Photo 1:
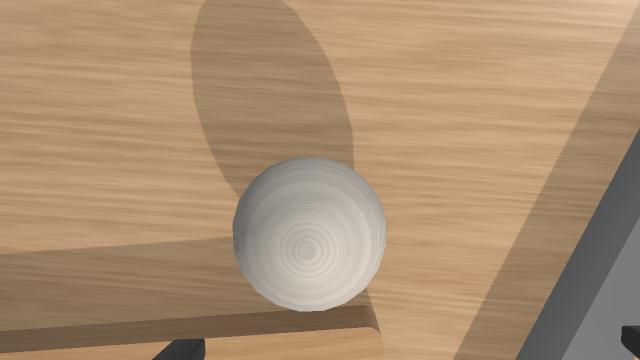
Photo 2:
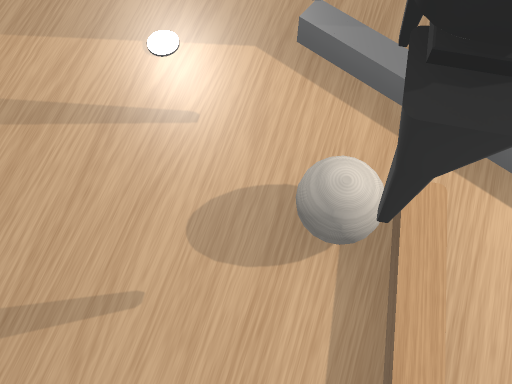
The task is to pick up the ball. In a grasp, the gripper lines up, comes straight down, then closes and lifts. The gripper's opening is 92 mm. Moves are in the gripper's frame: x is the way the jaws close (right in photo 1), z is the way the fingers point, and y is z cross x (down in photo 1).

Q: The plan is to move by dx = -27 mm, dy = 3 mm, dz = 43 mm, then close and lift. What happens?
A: It slips out as the fingers close.

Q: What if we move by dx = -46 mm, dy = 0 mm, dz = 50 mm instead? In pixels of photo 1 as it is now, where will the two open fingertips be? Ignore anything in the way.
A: (96, 283) and (383, 275)
